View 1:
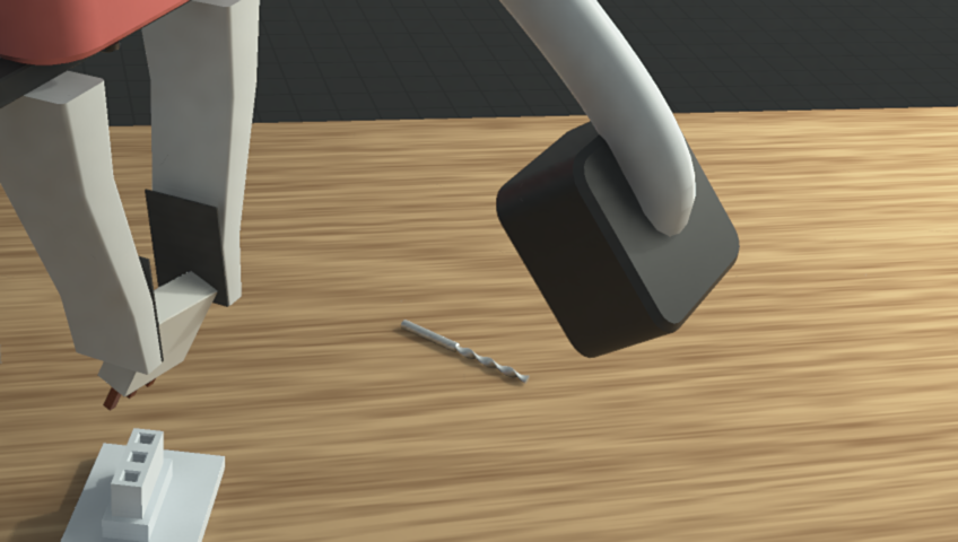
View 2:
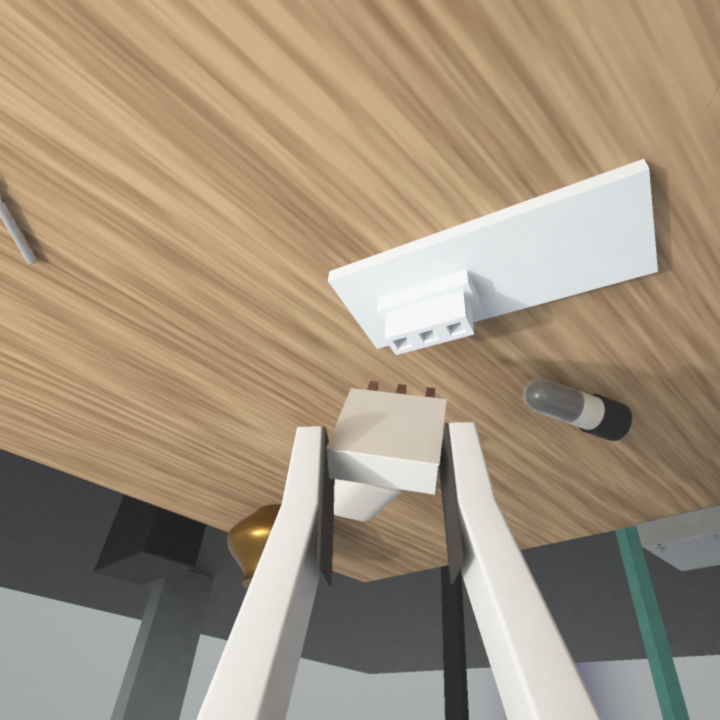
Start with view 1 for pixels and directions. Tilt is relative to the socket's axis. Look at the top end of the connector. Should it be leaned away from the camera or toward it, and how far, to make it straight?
Away from the camera, 7 degrees

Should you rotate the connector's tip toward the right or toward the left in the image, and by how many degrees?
Toward the right, 20°

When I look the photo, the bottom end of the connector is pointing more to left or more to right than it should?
left

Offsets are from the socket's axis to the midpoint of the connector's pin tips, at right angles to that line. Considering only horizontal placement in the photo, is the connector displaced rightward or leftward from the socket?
It's displaced leftward.

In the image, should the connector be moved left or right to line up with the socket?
Right

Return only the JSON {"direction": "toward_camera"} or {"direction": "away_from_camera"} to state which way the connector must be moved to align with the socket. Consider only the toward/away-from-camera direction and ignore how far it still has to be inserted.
{"direction": "toward_camera"}

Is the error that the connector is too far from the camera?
Yes

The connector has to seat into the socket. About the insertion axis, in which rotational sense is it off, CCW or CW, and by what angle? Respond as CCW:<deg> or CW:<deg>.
CW:24

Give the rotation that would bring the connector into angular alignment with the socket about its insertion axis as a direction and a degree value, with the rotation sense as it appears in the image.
anticlockwise 24 deg
